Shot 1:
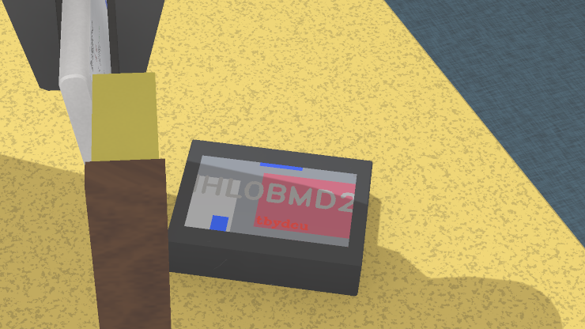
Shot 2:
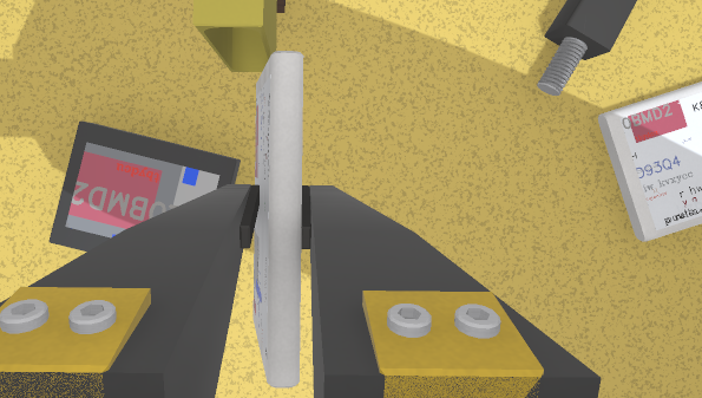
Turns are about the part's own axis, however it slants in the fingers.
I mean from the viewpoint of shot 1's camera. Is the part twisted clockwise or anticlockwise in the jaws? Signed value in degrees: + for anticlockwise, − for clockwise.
9
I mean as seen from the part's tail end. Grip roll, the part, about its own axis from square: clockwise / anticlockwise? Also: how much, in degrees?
clockwise, 9 degrees
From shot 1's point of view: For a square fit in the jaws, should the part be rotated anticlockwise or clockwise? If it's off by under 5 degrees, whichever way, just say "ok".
clockwise
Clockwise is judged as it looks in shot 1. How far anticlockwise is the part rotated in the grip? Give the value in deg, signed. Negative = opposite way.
9
